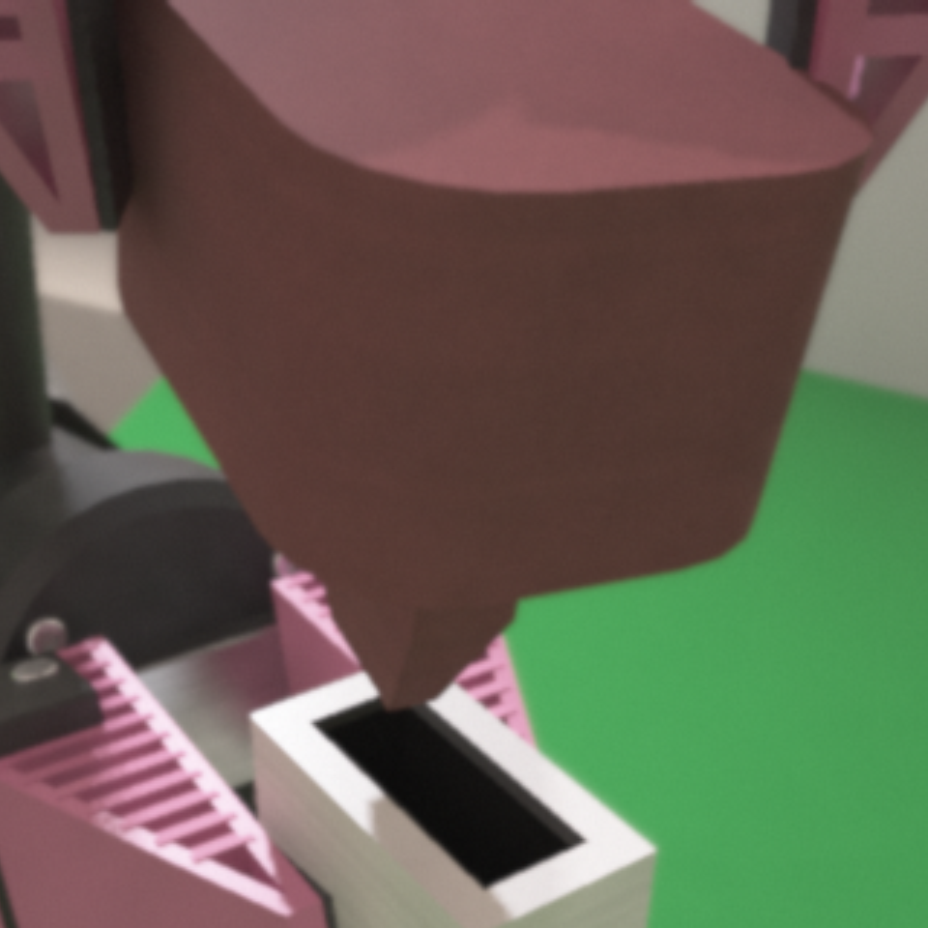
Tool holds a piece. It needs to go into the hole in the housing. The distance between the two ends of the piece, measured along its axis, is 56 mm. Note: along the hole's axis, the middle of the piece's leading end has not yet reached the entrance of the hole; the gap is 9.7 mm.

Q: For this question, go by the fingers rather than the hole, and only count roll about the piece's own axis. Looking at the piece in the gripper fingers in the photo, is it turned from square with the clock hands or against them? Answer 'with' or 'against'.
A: against
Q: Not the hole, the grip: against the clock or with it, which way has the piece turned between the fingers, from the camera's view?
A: against
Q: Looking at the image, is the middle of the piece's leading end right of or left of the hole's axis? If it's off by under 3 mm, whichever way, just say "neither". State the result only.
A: left
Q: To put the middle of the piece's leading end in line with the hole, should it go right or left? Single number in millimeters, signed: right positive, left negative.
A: 5.6
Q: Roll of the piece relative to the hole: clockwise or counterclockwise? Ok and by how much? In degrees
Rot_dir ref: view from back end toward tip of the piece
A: clockwise, 10°
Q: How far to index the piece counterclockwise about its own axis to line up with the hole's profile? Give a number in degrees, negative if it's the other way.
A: 10
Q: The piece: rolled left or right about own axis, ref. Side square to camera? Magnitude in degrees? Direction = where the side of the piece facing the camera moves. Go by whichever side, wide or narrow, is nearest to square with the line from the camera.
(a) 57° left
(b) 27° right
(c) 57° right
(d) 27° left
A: b
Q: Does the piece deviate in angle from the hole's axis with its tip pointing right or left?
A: left
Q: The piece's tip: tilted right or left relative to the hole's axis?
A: left
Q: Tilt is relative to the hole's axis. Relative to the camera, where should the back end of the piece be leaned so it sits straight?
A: Away from the camera
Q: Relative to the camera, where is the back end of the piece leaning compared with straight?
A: Toward the camera
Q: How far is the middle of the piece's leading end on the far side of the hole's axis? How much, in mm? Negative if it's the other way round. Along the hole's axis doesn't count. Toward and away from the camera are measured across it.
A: 5.5
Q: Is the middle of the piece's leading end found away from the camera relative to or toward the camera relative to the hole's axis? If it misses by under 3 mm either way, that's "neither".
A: away
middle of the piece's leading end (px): (382, 659)
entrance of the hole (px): (441, 778)
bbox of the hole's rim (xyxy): [321, 692, 573, 880]
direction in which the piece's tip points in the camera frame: [-0.09, 0.73, 0.68]
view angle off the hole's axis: 51°
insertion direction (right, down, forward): [0.01, 0.78, 0.62]
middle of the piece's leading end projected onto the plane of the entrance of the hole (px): (383, 743)
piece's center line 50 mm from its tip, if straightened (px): (375, 86)
